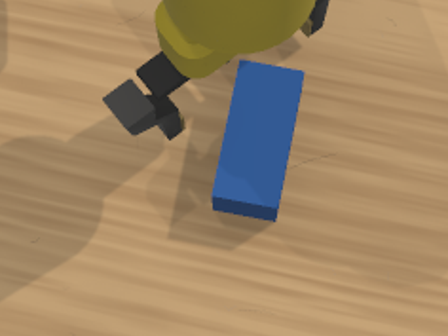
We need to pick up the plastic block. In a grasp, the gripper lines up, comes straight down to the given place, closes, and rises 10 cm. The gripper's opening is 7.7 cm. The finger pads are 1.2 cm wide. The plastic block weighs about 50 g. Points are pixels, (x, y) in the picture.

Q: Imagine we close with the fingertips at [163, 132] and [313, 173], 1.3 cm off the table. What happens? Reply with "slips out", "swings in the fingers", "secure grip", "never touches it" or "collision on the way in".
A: secure grip
